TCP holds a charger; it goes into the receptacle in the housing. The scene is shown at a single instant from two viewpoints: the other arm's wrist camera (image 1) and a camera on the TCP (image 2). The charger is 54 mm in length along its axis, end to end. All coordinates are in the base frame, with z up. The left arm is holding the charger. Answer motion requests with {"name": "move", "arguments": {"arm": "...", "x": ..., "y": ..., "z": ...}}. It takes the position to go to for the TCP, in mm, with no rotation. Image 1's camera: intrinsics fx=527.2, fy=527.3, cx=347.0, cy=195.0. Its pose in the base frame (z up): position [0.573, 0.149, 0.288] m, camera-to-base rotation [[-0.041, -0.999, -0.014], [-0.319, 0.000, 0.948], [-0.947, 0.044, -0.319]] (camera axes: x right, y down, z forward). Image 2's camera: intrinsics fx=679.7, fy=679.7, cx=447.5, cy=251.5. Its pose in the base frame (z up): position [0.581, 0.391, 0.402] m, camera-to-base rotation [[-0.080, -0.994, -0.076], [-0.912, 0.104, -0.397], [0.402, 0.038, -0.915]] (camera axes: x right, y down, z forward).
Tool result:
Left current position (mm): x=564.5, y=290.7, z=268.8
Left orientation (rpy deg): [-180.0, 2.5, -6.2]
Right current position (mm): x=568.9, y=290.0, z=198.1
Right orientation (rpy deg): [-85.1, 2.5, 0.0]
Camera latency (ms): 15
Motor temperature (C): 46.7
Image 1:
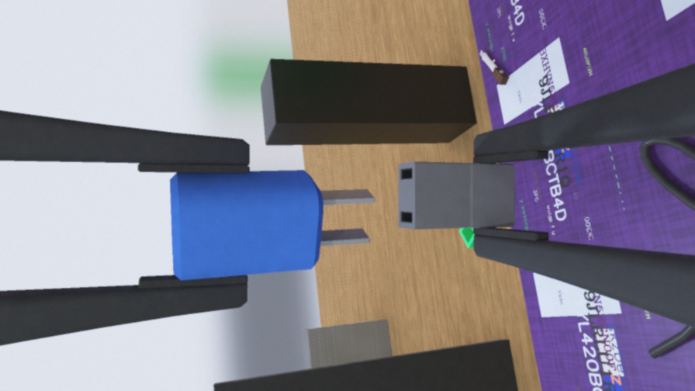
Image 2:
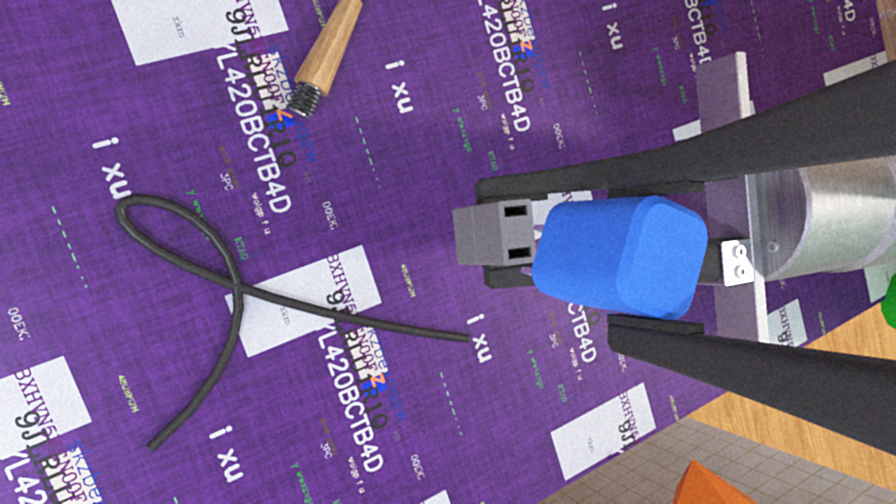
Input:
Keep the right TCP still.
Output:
{"name": "move", "arguments": {"arm": "right", "x": 568.9, "y": 290.0, "z": 198.1}}

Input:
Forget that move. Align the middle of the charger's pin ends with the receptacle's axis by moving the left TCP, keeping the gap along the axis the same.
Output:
{"name": "move", "arguments": {"arm": "left", "x": 570.4, "y": 289.6, "z": 268.5}}
